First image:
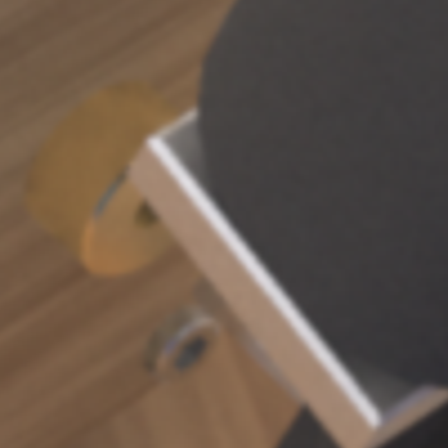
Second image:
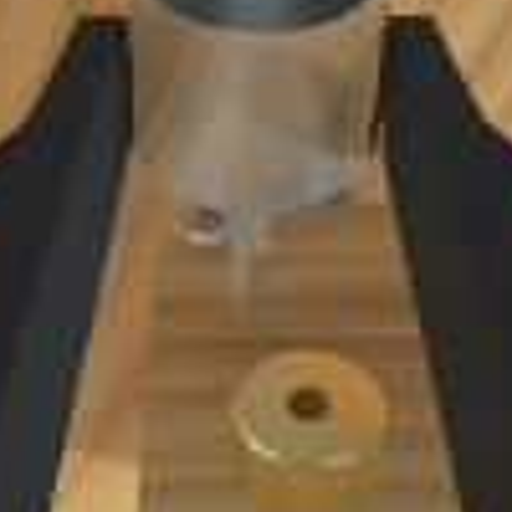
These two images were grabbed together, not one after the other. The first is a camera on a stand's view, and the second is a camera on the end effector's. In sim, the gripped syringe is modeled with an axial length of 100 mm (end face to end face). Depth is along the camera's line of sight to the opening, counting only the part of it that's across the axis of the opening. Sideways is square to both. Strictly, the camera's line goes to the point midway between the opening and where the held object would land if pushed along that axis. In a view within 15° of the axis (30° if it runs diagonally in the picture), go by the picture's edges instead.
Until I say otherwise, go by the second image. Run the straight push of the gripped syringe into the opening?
Not yet. Move the gripped syringe 5.8 mm right and 12.5 mm toward the camera. Then push it straight in.
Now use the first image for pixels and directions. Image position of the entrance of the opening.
[153, 208]
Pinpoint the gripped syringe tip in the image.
[206, 283]
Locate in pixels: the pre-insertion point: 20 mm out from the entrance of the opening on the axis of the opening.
[329, 368]
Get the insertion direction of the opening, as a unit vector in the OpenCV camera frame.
[-0.59, -0.57, 0.58]
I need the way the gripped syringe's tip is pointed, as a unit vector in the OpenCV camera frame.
[-0.57, -0.57, 0.59]
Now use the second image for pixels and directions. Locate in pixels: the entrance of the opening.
[308, 404]
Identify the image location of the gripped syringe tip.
[249, 298]
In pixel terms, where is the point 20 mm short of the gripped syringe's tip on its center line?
[254, 135]
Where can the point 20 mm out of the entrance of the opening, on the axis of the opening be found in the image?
[315, 237]
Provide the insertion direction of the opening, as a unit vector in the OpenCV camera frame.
[-0.01, 0.83, 0.55]
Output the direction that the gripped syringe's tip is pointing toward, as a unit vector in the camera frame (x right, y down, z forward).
[-0.02, 0.83, 0.55]
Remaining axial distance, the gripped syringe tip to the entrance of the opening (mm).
0.7 mm
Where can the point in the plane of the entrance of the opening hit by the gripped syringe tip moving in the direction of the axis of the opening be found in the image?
[249, 303]
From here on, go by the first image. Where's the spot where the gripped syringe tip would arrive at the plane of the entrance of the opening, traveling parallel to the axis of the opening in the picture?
[200, 278]
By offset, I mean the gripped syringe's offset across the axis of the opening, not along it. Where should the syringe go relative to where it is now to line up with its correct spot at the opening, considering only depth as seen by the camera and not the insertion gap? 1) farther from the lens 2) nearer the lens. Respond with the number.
2
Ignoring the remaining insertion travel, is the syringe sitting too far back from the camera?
Yes.
